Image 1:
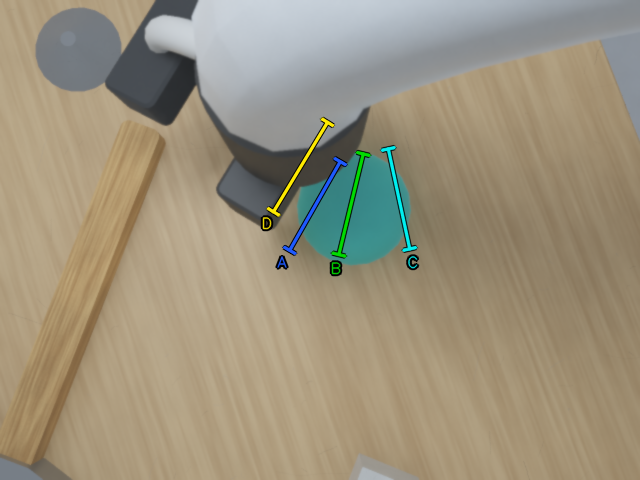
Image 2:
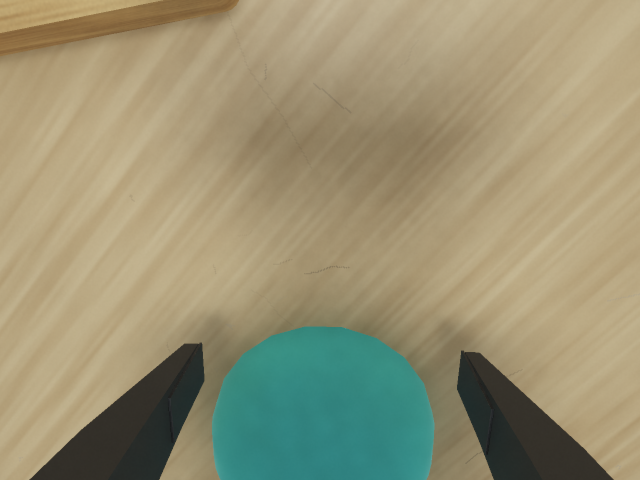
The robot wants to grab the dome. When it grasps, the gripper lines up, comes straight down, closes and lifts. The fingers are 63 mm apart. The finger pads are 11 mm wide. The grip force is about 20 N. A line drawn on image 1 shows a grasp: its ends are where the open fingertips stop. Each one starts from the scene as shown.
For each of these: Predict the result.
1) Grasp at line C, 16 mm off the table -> It slips out as the fingers close.
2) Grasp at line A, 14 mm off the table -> A finger hits the dome on the way in.
